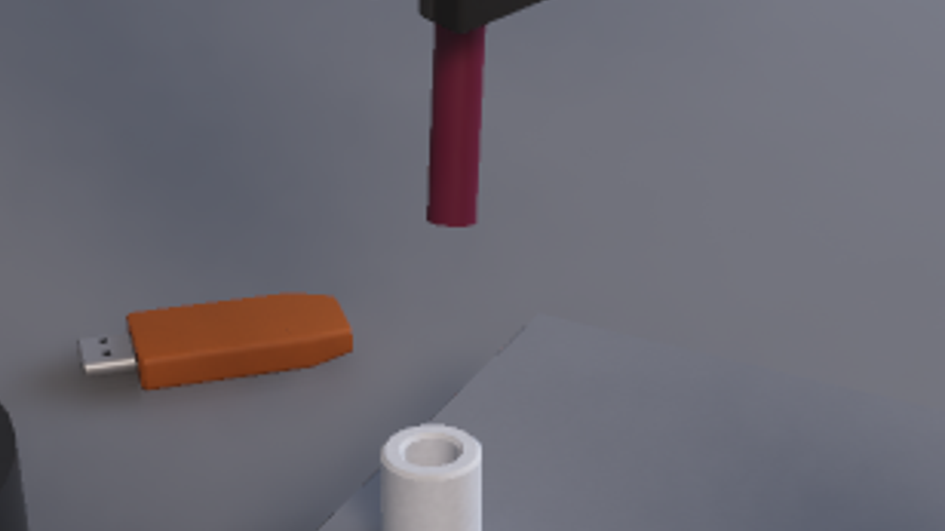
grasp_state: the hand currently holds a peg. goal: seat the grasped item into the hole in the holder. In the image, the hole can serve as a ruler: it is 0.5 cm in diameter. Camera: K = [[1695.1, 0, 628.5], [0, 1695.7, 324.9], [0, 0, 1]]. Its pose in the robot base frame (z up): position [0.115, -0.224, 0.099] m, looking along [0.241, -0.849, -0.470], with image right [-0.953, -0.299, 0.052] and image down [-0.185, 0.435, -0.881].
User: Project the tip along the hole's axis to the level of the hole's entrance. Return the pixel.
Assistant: [450, 461]
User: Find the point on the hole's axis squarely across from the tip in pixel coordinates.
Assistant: [430, 211]
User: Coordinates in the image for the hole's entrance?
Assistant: [431, 449]
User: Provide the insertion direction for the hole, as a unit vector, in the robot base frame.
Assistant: [0.00, 0.00, -1.00]
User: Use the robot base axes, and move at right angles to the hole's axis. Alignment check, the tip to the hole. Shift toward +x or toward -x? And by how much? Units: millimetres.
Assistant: +x, 2.4 mm
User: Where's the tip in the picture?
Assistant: [451, 221]
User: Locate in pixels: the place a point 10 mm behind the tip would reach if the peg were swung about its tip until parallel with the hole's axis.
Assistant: [452, 106]
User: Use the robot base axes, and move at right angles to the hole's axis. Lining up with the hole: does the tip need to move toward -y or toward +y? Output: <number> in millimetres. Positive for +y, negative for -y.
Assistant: -1.2
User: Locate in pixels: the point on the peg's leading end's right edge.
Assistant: [476, 222]
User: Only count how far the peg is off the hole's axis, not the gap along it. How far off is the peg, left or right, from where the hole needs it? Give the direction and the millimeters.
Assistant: 1.7 mm right
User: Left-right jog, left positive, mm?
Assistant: 1.7 mm
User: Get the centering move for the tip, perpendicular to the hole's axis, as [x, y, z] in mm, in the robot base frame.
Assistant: [2.4, -1.2, 0.0]
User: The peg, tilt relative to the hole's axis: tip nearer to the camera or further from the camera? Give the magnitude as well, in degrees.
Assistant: nearer, 13°
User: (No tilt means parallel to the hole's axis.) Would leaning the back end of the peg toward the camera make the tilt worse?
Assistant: No
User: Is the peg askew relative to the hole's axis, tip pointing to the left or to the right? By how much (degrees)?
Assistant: left, 2°
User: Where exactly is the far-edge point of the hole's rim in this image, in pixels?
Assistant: [431, 434]
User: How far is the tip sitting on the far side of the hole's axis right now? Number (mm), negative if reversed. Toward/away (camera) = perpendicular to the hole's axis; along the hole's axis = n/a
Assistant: -2.0
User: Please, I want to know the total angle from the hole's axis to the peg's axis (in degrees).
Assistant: 13°
